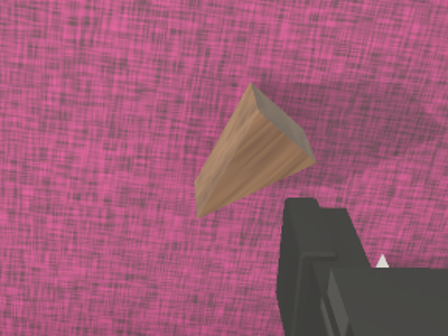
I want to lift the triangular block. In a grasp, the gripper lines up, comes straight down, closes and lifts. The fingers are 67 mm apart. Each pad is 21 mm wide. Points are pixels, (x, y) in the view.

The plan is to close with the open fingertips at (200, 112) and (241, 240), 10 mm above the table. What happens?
It's held firmly, and lifts cleanly.
